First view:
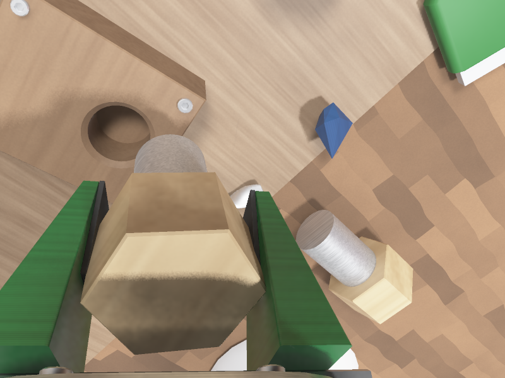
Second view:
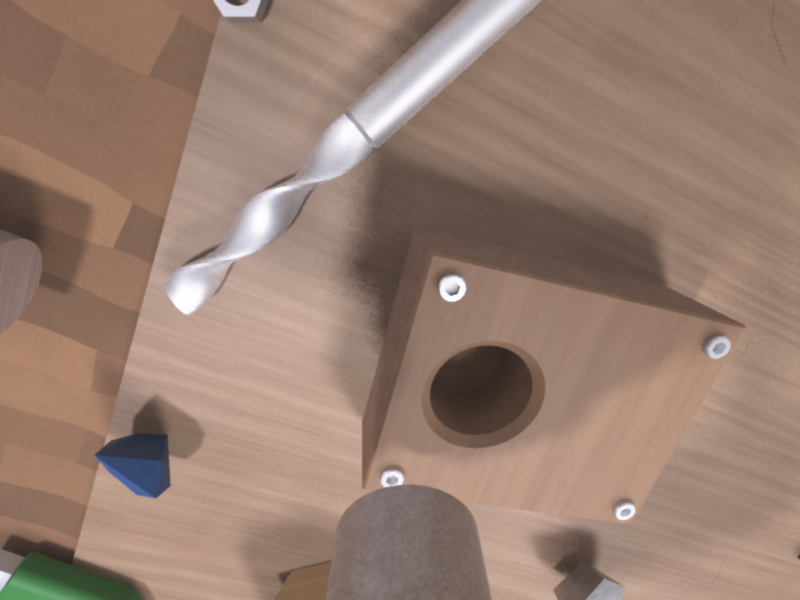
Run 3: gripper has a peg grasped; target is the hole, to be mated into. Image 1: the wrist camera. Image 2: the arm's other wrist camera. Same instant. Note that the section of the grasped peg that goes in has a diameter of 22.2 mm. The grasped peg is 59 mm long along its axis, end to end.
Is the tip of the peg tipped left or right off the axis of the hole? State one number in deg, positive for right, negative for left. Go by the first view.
-4
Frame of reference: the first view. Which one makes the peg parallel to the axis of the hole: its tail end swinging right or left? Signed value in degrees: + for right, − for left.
-4
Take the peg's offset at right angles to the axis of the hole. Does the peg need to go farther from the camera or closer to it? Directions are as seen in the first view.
Farther from the camera, by 7 mm.
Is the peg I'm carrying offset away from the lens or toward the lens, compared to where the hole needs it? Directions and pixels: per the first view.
It's offset toward the lens.
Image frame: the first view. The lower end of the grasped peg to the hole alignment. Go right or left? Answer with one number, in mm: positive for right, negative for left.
-19
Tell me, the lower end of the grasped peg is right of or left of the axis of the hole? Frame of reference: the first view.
right
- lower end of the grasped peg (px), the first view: (170,166)
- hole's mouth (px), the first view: (118,136)
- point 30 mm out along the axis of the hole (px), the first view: (103,175)
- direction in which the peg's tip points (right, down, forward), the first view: [-0.19, -0.50, 0.85]
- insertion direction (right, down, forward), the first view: [-0.12, -0.49, 0.86]
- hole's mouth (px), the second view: (483,397)
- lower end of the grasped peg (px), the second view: (406,538)
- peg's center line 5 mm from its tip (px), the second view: (407,569)
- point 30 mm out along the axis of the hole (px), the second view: (538,514)
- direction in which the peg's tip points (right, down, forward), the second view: [-0.01, -0.38, 0.93]
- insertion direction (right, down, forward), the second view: [-0.09, -0.37, 0.93]
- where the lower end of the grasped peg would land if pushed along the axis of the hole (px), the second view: (394,430)
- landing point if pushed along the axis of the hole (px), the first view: (174,133)
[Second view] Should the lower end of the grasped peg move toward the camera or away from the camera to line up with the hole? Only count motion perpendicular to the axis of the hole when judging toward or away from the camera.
toward
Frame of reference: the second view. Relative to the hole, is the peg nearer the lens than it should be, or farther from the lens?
Farther
